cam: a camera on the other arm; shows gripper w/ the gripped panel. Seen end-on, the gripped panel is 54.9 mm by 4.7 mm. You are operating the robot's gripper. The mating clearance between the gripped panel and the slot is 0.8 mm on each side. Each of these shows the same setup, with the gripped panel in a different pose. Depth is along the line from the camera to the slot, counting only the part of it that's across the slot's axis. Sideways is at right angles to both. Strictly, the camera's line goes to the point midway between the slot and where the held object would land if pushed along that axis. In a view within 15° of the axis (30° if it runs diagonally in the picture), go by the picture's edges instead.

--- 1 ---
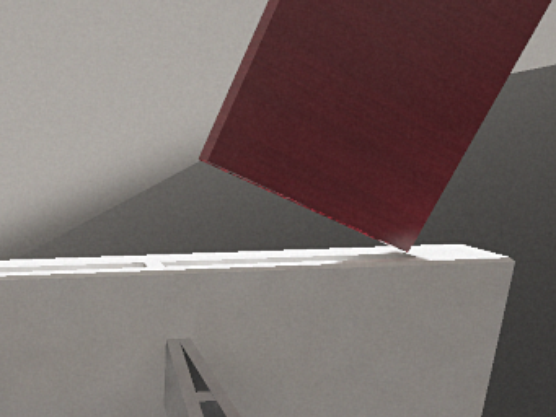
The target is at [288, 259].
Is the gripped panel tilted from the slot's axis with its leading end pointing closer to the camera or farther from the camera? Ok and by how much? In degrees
closer, 9.1°

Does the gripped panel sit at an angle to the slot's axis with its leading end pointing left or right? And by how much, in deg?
left, 21.5°
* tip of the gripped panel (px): [308, 208]
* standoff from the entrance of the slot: 11 mm

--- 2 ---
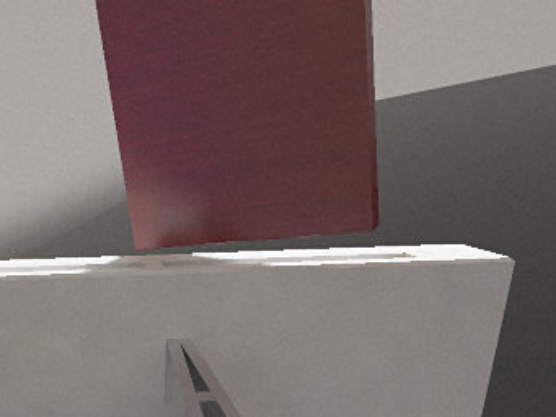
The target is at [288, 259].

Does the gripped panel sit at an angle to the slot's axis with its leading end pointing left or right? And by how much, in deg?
right, 9.7°
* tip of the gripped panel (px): [245, 239]
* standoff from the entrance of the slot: 4 mm

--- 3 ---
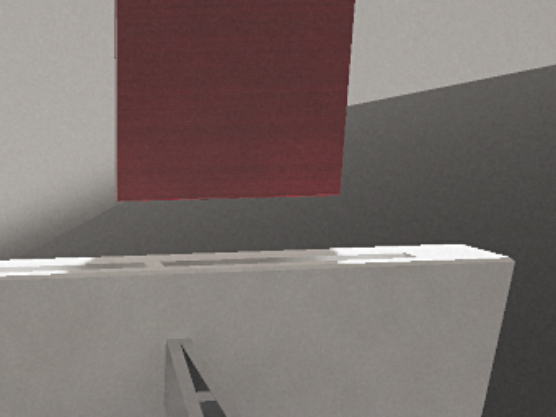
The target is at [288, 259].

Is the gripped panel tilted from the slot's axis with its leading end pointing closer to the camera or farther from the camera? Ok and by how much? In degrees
closer, 6.2°

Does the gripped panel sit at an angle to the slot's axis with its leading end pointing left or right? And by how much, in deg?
right, 1.7°
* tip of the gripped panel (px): [226, 198]
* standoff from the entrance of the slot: 11 mm

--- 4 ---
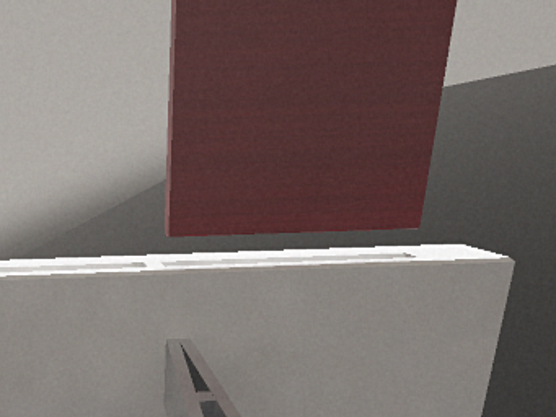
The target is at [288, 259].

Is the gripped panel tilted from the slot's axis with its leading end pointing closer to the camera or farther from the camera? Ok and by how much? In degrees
0.0°

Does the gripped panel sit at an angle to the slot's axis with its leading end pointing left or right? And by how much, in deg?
0.0°
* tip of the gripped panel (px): [290, 231]
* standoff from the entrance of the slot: 6 mm

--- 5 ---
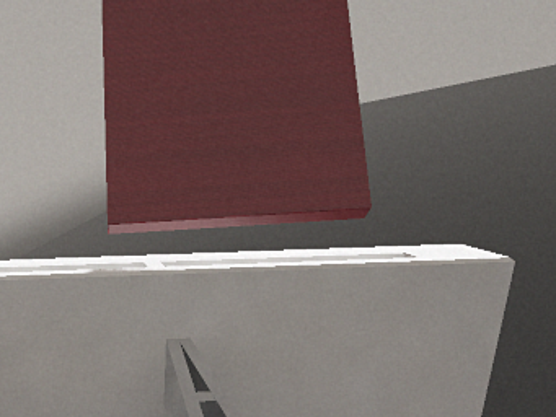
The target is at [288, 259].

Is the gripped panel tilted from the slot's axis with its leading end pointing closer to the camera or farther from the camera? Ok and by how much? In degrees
closer, 33.5°

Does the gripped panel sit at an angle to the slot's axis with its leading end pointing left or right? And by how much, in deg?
right, 8.2°
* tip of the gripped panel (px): [235, 221]
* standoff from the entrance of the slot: 9 mm

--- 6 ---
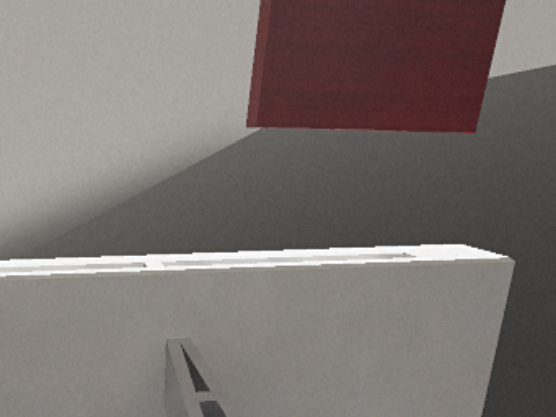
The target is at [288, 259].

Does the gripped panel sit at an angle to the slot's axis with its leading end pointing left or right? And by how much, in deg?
left, 2.7°
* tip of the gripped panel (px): [363, 130]
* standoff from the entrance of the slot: 26 mm

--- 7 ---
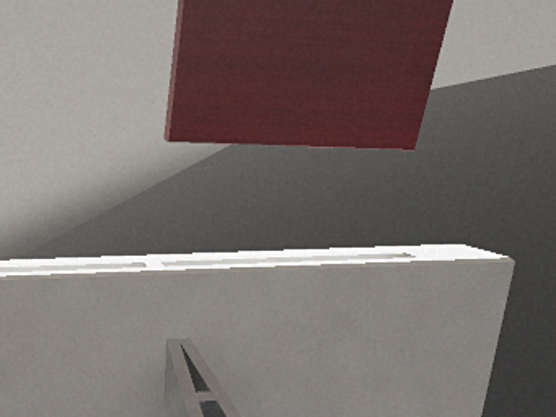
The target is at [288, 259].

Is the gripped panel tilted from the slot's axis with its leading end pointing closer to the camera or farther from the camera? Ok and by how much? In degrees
farther, 3.5°

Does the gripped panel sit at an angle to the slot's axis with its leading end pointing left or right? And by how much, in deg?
left, 5.3°
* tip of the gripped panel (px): [289, 145]
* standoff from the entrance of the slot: 24 mm

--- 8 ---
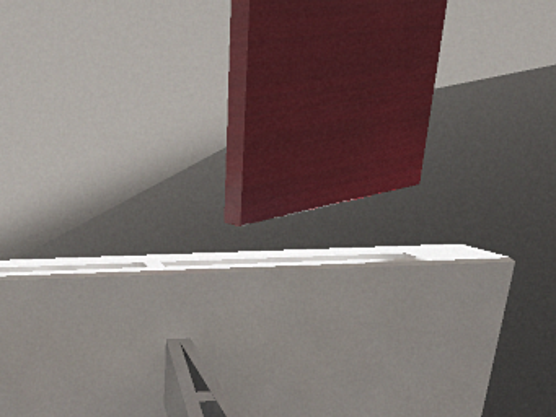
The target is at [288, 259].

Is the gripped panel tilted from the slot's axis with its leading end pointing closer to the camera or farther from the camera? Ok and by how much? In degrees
farther, 5.5°

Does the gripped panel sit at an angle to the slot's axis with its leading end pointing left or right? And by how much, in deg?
right, 1.2°
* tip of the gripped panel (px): [327, 202]
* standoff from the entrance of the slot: 12 mm
